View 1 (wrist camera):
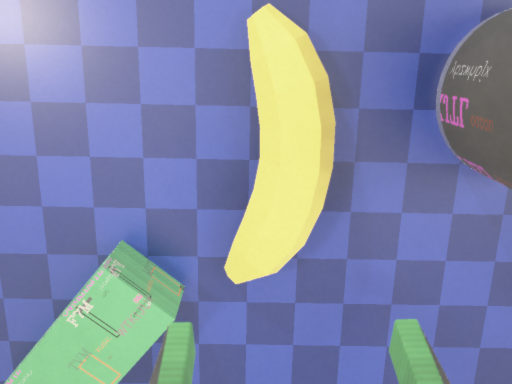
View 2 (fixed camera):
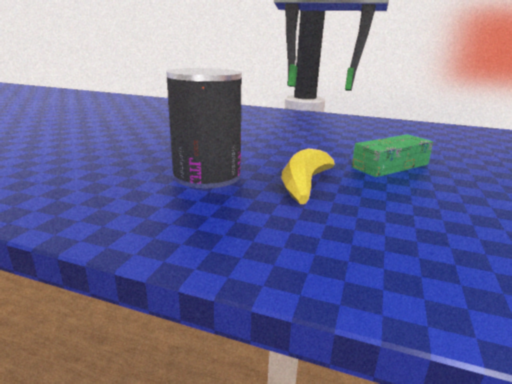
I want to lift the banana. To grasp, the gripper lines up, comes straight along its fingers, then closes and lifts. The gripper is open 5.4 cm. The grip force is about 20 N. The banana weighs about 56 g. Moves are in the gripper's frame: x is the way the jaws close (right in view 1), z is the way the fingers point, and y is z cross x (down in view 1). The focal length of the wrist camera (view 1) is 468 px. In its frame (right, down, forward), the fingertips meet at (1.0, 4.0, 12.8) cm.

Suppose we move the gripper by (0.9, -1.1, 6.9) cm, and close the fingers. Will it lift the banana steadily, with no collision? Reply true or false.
false
